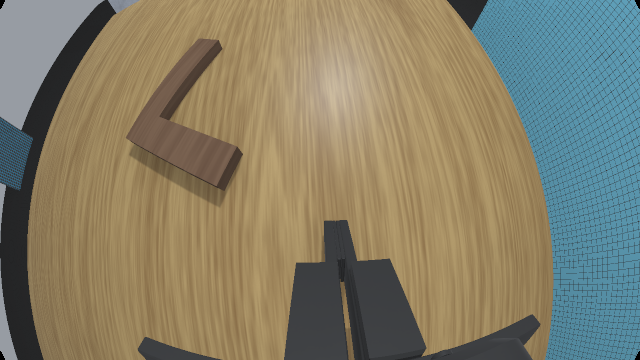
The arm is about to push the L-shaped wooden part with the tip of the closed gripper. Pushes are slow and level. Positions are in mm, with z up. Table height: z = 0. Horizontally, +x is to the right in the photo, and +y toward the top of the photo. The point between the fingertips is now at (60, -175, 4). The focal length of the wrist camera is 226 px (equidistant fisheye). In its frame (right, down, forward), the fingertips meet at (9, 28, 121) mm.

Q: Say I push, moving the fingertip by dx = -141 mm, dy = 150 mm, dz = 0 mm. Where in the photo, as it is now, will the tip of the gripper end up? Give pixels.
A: (181, 58)

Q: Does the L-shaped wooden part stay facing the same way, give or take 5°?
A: No.
